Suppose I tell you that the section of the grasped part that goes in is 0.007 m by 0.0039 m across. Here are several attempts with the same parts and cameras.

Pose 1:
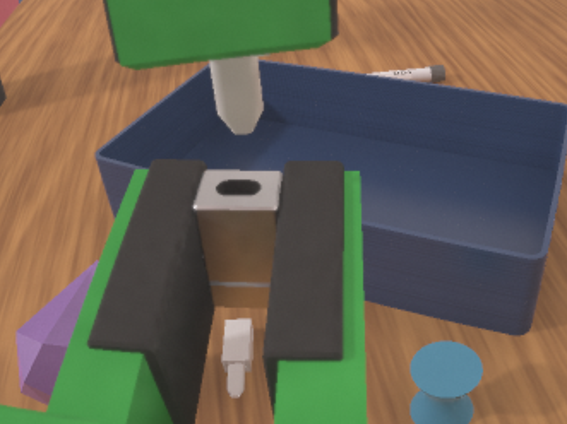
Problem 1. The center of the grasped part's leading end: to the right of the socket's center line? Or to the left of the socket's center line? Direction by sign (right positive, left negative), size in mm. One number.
1.7
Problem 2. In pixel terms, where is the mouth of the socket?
[238, 187]
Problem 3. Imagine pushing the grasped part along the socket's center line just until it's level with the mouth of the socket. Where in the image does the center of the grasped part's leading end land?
[248, 178]
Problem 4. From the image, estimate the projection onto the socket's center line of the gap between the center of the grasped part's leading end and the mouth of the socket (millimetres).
9.1 mm

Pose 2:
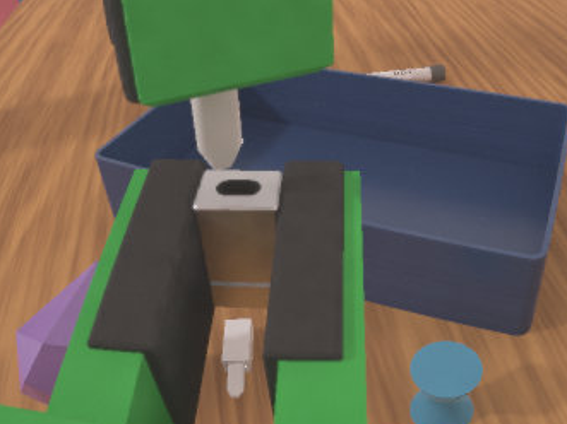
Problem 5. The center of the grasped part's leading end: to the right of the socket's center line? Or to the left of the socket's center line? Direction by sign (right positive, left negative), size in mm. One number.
-2.1
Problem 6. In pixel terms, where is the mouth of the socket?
[238, 187]
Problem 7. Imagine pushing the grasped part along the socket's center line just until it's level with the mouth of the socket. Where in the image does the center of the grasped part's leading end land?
[225, 187]
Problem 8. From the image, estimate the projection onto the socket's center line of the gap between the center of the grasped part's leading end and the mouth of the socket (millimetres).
4.2 mm

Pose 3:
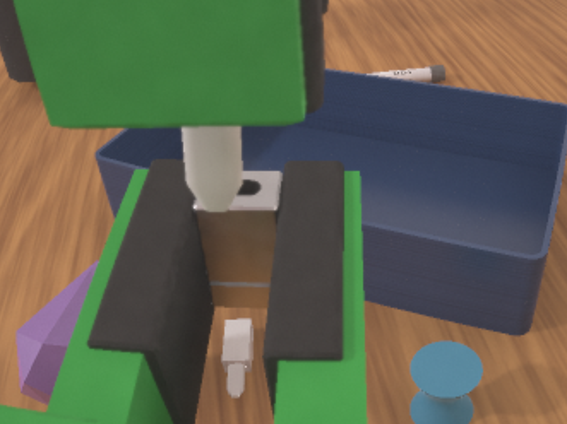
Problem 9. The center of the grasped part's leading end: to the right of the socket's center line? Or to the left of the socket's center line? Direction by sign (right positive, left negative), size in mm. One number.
-3.5
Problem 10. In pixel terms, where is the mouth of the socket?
[238, 187]
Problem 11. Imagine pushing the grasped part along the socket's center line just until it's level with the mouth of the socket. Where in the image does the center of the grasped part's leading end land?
[226, 271]
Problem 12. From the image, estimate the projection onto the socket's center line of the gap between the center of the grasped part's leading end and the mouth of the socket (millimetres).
11.1 mm

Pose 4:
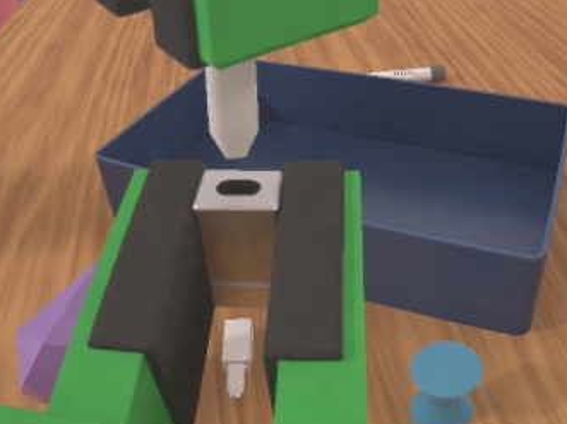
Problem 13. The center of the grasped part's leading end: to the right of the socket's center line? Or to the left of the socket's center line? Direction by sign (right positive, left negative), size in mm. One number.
0.2
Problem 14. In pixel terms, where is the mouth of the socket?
[238, 187]
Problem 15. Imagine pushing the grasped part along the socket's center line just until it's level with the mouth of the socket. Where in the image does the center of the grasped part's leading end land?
[242, 208]
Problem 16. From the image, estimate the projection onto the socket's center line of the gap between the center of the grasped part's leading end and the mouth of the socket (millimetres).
9.8 mm
